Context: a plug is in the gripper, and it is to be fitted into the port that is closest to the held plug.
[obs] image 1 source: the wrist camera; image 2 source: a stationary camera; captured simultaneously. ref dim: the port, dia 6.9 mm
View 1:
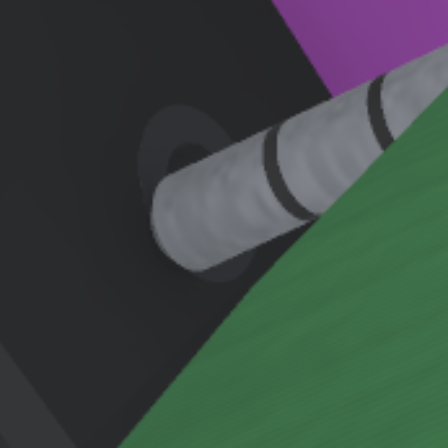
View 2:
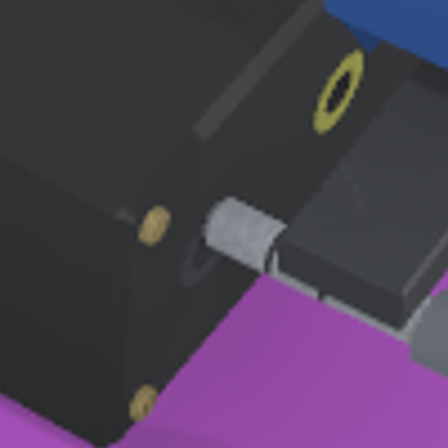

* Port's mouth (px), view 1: [200, 192]
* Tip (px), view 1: [175, 227]
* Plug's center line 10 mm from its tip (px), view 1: [309, 165]
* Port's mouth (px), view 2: [208, 242]
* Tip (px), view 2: [213, 218]
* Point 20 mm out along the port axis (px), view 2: [348, 318]
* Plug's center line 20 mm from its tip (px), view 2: [356, 288]
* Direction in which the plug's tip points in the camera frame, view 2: [-0.85, -0.43, 0.31]
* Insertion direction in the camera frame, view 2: [-0.83, -0.47, 0.31]
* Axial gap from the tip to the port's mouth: 0.2 mm
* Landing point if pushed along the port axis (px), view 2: [211, 217]
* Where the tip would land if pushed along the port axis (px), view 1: [171, 229]

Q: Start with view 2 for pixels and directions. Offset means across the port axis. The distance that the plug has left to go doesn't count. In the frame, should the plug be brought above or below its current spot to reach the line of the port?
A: Below

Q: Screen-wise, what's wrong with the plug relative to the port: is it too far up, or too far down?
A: It's too far up on the screen.

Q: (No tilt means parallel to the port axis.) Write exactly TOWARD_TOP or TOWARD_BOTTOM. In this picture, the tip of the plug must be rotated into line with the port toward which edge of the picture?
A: TOWARD_TOP

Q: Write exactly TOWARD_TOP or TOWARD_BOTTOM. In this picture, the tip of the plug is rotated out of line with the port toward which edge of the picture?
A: TOWARD_BOTTOM

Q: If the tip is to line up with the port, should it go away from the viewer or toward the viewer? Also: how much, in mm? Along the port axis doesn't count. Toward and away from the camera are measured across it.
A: 3.6 mm away

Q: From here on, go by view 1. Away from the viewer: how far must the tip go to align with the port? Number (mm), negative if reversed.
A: 4.4

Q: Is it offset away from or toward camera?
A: Toward

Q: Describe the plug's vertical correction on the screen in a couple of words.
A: Move it up
